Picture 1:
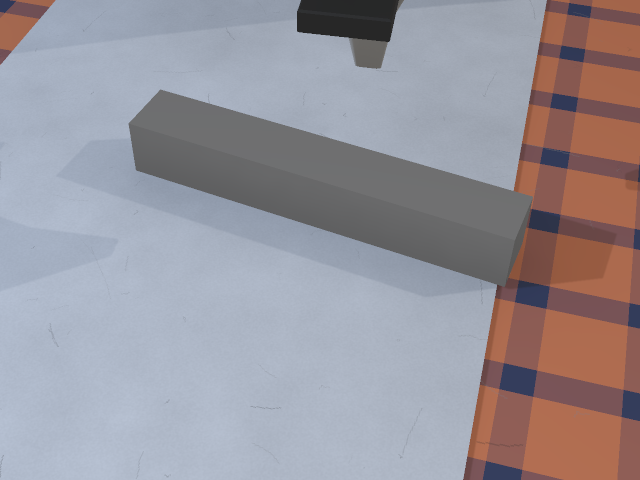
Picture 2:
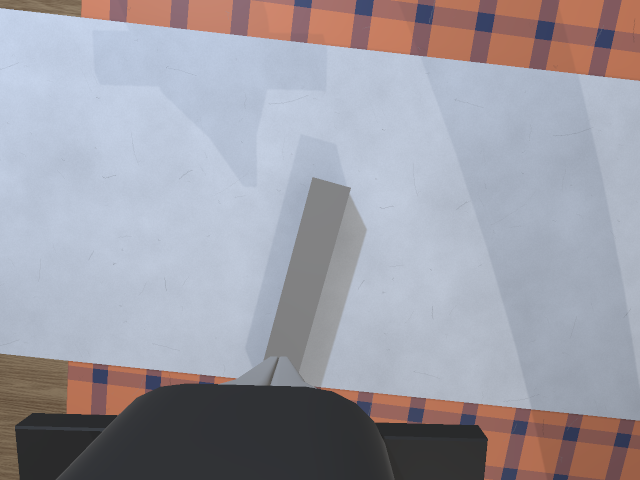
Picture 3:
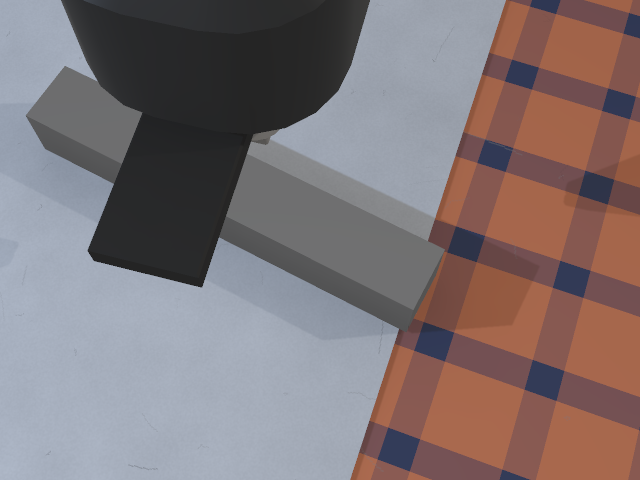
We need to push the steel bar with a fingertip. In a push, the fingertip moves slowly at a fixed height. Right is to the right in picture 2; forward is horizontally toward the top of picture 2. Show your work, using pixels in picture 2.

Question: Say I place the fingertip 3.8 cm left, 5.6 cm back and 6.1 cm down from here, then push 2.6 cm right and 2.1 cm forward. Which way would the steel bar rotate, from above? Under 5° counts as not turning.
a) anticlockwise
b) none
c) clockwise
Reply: Center of mass: (300, 295)
Path: (235, 396) to (273, 366)
Looking along the push, its line passes 2.7 cm right of the center of mass.
Pushing on the right turns it counterclockwise.
Answer: a
